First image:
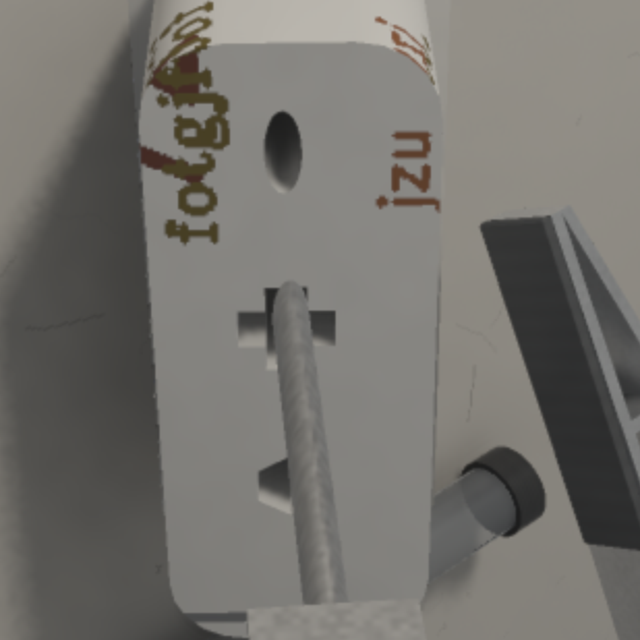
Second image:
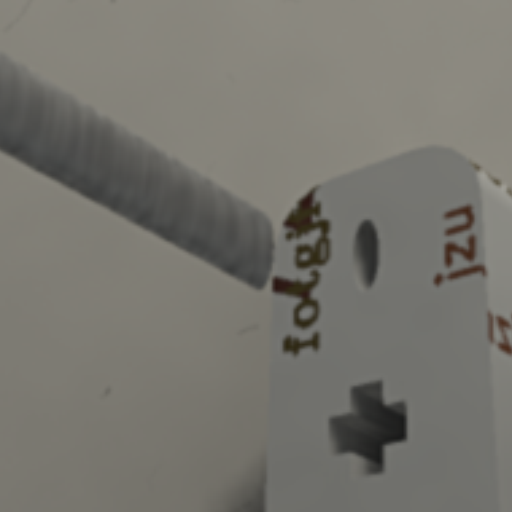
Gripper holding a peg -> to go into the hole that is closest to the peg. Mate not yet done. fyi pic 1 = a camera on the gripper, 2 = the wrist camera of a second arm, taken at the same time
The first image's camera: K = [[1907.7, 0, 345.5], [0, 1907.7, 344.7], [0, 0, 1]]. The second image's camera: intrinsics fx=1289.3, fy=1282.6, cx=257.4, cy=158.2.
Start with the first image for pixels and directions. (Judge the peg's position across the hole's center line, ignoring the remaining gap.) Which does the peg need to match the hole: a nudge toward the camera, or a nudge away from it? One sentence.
It needs a nudge toward the camera.

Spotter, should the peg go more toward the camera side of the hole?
Yes

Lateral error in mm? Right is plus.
1 mm

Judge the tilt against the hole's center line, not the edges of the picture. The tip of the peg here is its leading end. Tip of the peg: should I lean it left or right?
Right.

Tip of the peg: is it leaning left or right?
Left.

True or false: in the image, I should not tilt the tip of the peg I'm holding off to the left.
True
